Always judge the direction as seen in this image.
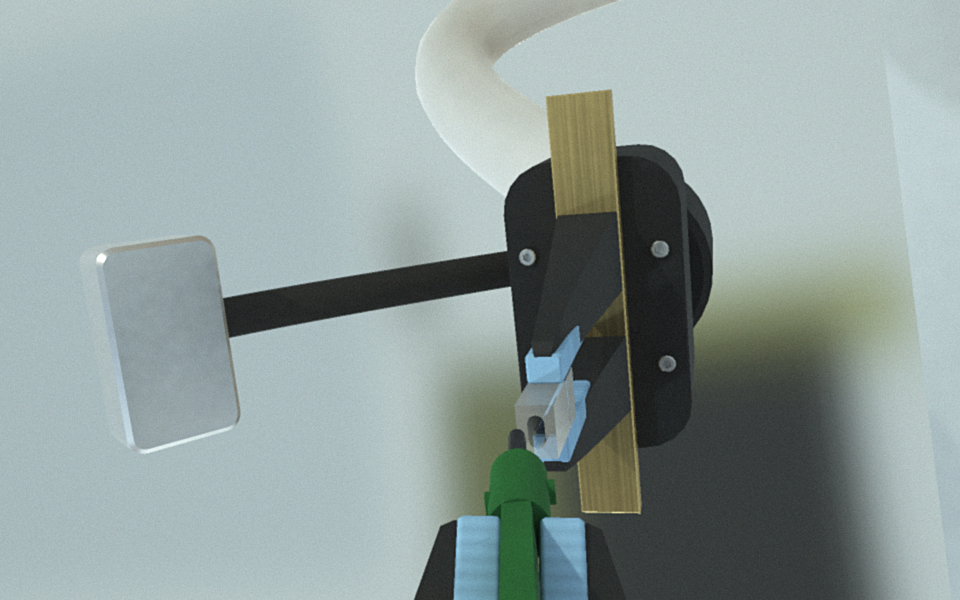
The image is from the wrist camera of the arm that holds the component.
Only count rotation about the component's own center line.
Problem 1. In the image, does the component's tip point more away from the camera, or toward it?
Away
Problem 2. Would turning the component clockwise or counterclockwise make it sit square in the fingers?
Clockwise
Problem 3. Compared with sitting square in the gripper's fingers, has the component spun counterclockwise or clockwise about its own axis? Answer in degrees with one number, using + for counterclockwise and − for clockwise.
8
